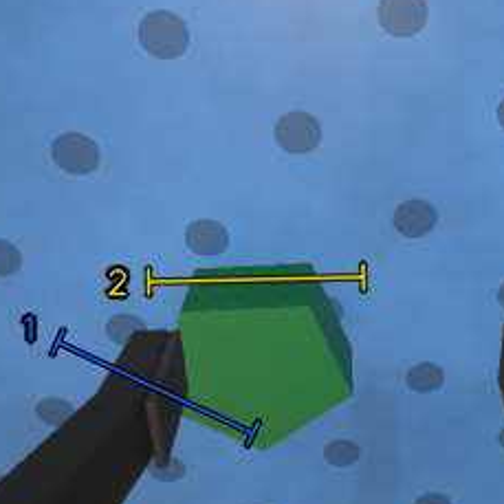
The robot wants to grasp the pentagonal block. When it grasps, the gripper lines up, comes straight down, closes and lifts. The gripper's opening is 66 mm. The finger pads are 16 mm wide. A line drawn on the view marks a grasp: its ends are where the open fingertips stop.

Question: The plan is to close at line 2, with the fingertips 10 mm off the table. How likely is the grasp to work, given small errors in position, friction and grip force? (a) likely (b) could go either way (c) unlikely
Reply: a
